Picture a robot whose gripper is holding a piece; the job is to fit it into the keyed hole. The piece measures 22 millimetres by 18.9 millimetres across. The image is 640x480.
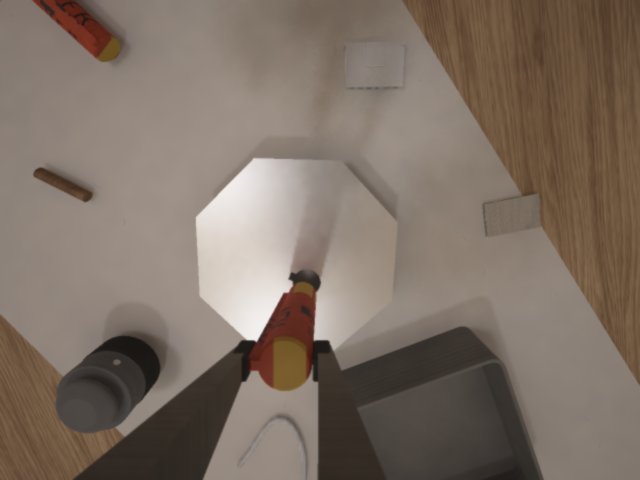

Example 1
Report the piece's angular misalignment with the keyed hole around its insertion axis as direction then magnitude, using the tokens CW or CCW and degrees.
CCW 24
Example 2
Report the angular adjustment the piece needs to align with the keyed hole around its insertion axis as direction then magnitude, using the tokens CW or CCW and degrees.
CW 24
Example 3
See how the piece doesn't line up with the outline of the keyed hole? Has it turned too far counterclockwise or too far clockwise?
counterclockwise
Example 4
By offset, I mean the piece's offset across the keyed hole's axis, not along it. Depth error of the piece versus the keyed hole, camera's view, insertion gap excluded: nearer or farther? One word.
farther
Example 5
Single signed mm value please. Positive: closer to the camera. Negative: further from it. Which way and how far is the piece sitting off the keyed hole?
-4.4
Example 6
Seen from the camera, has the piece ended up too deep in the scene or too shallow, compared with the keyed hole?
Too deep
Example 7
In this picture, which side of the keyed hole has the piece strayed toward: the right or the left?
It has strayed toward the left.
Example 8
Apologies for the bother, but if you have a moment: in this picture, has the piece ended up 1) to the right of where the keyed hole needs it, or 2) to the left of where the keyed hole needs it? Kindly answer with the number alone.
2
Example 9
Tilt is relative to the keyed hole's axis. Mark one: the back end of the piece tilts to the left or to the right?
left
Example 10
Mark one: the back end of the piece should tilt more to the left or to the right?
right
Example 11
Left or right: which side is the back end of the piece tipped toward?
Left
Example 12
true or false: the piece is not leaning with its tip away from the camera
false
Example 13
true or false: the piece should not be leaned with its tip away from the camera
true
